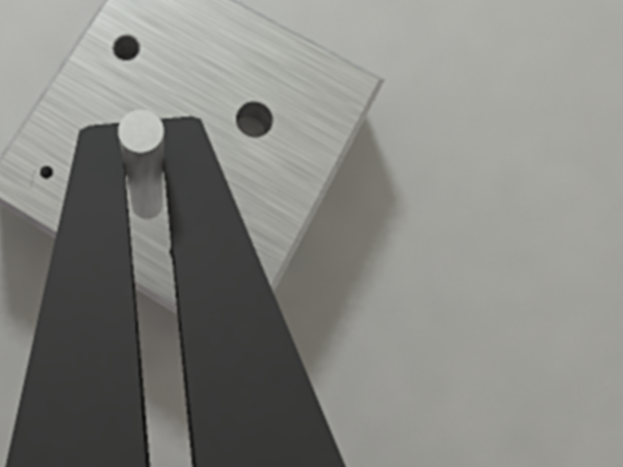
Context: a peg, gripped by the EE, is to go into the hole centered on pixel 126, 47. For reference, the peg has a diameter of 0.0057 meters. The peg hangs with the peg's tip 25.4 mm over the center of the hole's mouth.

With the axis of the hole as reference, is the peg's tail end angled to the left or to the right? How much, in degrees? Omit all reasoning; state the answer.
0°

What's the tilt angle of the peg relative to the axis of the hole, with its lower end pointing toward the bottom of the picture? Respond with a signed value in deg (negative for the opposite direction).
5

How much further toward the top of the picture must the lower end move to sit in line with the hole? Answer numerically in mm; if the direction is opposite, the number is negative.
38.6
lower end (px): (147, 203)
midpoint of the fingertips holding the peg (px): (140, 125)
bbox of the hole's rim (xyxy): [113, 35, 139, 60]
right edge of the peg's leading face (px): (163, 203)
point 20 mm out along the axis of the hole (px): (121, 13)
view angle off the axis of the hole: 20°
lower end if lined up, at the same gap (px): (119, 2)
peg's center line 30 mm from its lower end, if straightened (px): (142, 174)
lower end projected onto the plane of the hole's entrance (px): (150, 219)
